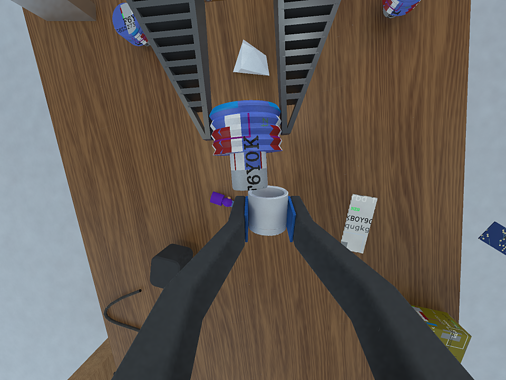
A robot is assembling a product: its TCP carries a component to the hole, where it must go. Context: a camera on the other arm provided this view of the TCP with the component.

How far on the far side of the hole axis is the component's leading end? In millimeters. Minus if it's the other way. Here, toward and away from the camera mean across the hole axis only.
-15

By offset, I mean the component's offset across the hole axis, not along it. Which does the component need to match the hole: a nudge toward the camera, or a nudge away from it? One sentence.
It needs a nudge away from the camera.

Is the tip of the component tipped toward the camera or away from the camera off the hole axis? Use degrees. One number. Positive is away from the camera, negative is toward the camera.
-10

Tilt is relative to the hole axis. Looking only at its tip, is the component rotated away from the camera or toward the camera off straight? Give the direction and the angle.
Toward the camera, 10°

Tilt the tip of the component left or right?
Left

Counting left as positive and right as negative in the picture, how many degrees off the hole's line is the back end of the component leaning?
4°

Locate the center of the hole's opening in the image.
(268, 191)

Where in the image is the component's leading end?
(250, 188)

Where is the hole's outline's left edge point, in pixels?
(251, 191)

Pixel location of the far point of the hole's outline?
(267, 186)

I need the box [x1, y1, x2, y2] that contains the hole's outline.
[252, 186, 284, 196]

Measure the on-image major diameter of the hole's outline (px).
32 px

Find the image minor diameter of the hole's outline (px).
10 px

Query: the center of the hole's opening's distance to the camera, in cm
12.4 cm

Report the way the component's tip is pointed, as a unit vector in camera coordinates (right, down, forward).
[0.07, 0.99, 0.14]

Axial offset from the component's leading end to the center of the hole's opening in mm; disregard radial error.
7 mm

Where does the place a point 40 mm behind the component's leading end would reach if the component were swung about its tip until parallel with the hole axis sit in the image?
(249, 107)

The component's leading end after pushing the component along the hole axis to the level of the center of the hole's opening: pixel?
(250, 199)
